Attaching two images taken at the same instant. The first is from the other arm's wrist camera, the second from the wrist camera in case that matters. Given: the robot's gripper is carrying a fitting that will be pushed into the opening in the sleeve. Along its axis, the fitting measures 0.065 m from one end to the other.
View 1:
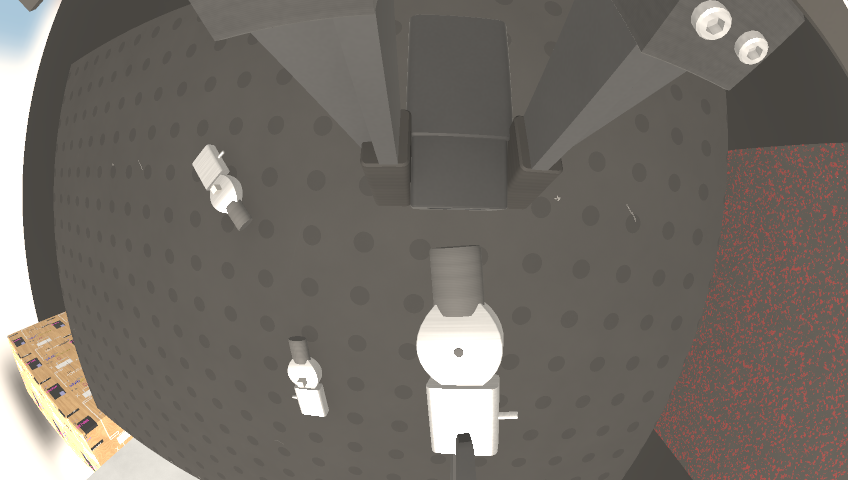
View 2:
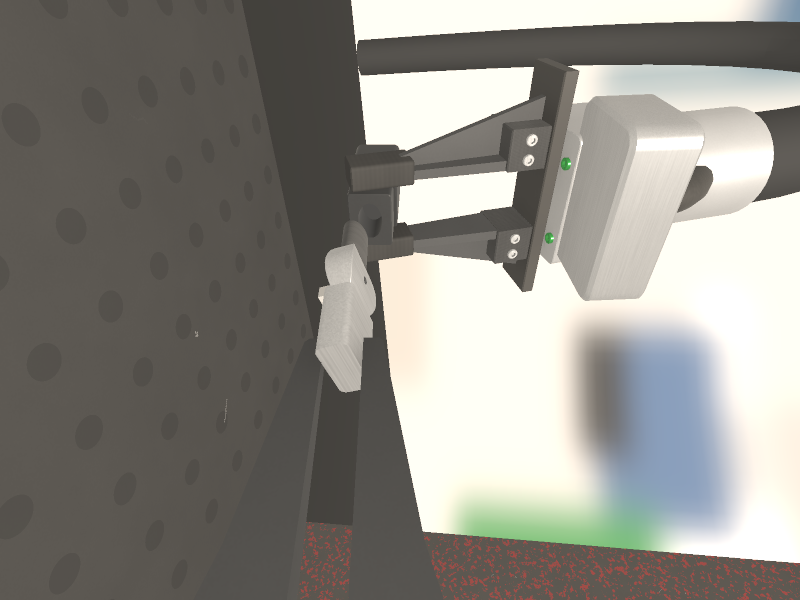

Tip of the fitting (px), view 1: [454, 246]
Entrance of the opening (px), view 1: [456, 208]
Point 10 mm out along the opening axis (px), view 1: [455, 248]
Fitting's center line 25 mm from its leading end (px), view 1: [460, 335]
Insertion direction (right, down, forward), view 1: [0.02, -1.00, -0.07]
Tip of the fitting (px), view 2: [355, 234]
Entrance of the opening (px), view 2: [370, 221]
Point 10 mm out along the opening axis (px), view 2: [368, 233]
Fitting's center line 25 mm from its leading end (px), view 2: [352, 277]
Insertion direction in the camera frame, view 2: [0.04, -0.63, 0.77]
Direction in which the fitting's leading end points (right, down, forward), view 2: [-0.01, -0.70, 0.71]
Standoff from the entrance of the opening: 10 mm
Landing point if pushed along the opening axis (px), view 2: [358, 221]
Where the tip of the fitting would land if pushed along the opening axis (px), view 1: [455, 209]
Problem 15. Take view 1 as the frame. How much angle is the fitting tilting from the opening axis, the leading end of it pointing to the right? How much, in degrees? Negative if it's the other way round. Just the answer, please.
-6
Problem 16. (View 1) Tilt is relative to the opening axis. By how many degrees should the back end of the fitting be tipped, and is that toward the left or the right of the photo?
6°, toward the left.
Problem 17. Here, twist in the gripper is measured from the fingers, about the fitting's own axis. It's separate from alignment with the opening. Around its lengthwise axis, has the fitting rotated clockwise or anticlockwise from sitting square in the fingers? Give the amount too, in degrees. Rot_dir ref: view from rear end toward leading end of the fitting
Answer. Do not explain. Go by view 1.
Anticlockwise, 16 degrees
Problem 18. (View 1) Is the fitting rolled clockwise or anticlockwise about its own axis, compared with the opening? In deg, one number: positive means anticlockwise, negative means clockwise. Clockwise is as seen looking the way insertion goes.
+16
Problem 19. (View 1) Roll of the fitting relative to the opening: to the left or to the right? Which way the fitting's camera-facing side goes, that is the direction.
Left
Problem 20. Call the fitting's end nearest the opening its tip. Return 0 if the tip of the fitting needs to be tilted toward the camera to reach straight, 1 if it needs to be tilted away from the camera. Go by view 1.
0
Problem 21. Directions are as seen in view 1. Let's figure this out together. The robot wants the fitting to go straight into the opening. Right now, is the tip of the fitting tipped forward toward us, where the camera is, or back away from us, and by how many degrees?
Back away from us, 2 degrees.
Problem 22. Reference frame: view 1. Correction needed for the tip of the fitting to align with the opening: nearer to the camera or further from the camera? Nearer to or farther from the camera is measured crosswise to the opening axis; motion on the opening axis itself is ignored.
Nearer
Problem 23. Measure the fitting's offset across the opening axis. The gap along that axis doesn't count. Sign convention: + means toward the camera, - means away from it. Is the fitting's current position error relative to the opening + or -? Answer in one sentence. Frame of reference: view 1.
The error is -.
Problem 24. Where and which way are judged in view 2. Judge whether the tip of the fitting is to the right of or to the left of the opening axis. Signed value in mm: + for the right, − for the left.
-4
